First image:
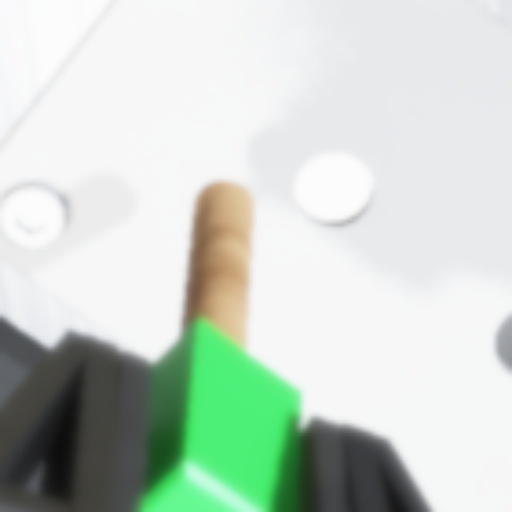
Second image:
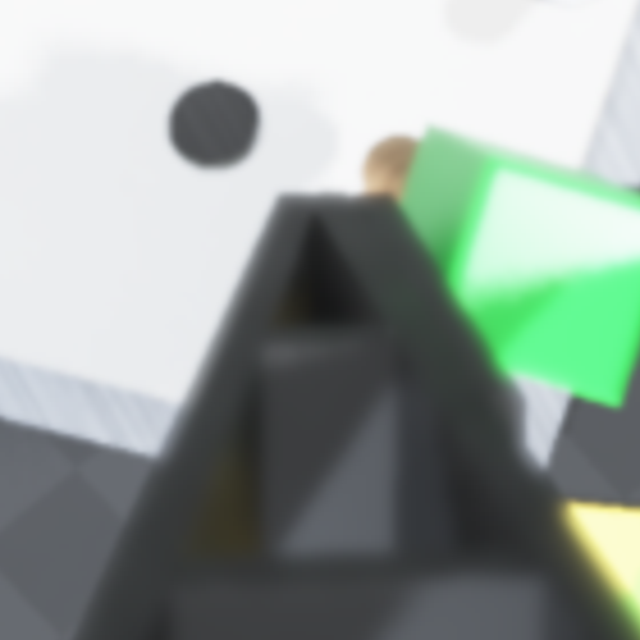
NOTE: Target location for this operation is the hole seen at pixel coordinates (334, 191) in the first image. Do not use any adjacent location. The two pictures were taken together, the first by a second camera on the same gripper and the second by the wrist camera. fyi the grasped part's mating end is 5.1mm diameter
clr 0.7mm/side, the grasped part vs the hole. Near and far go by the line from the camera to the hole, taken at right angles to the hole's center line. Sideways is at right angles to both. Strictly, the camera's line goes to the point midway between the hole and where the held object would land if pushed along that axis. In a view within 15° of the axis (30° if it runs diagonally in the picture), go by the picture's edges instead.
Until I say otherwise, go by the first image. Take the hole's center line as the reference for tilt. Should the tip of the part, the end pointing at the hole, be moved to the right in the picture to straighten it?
No
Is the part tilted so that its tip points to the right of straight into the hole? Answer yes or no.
yes
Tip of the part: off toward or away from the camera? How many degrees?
Toward, 10°
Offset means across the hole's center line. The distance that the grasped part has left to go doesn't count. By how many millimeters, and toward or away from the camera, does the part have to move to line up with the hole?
4.5 mm away from the camera.
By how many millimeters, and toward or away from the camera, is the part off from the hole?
4.5 mm toward the camera.
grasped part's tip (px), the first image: [224, 206]
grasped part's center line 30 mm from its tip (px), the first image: [204, 438]
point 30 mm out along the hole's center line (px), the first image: [361, 337]
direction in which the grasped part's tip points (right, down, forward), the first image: [0.05, -0.61, 0.79]
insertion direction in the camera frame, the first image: [-0.01, -0.46, 0.89]
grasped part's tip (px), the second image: [399, 173]
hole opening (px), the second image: [215, 125]
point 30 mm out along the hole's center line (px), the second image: [278, 283]
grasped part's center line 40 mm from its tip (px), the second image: [549, 276]
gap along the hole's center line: 12.1 mm
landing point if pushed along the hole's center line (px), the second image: [366, 116]
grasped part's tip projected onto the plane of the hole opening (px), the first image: [221, 154]
